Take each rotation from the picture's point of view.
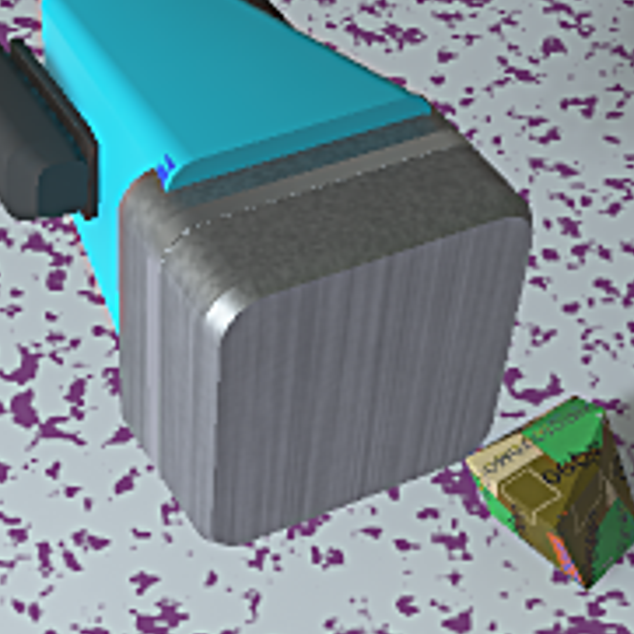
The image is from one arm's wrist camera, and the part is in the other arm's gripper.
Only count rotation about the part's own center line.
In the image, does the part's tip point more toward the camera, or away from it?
Toward
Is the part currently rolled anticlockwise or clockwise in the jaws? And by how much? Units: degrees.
Anticlockwise, 6 deg
